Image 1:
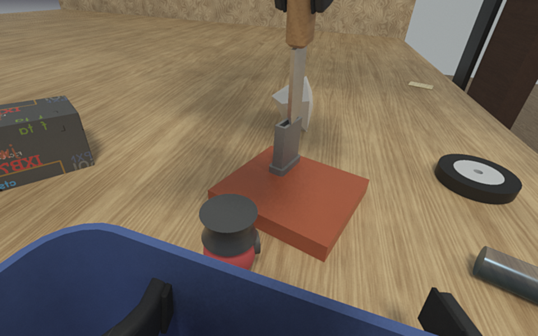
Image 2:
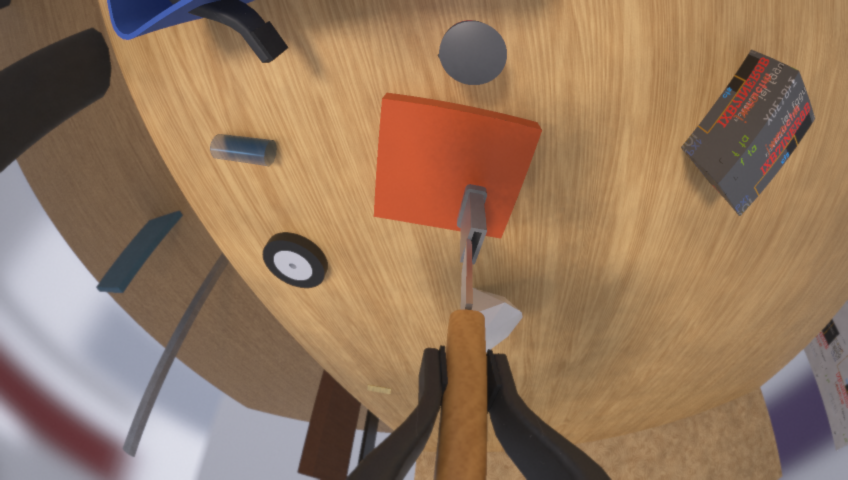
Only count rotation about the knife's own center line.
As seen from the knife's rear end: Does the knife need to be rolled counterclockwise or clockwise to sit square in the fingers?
clockwise
